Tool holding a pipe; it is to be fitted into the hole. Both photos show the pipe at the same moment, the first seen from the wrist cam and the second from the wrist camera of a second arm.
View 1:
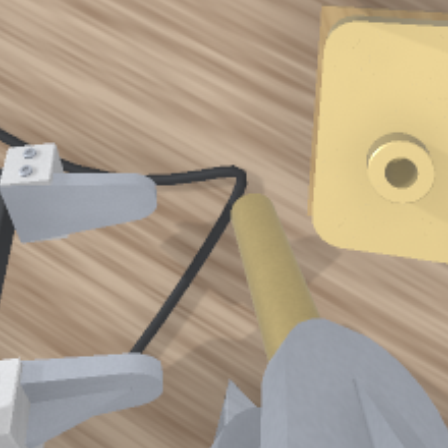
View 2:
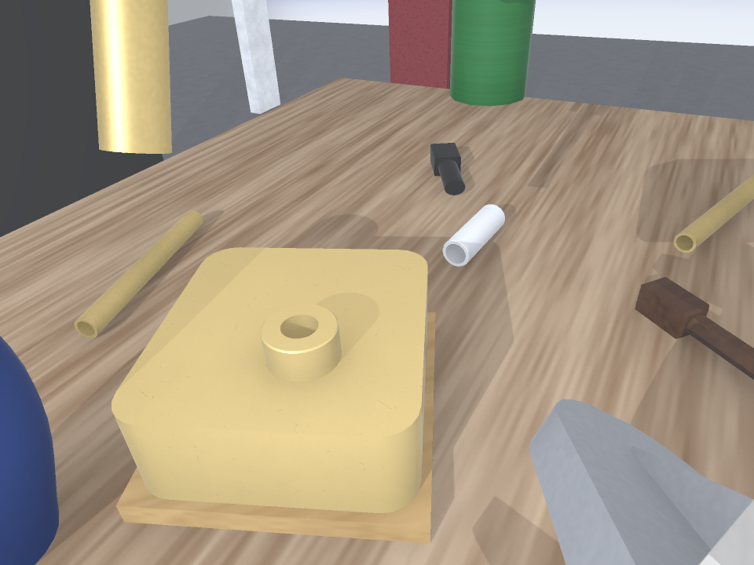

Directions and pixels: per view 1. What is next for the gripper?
Swing the pipe's back end 18.8° to the left and 5.9° toward the viewer, pivoting on its tip. Move the pipe 35.5 mm to the right and 9.8 mm away from the viewer. Then push it straight in.
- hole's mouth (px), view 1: (401, 173)
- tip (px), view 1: (252, 213)
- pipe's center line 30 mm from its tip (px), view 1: (285, 310)
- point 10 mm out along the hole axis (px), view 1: (404, 185)
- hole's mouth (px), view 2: (299, 326)
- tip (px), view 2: (136, 150)
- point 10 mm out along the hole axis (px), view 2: (294, 294)
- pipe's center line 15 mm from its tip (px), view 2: (131, 34)
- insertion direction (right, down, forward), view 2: [0.04, 0.82, 0.56]
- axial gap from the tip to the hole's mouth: 60.3 mm
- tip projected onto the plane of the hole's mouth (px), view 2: (222, 438)
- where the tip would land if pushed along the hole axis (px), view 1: (283, 135)
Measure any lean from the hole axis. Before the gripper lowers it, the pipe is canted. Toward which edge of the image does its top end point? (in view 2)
Right
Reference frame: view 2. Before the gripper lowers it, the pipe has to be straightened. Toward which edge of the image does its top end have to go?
Left
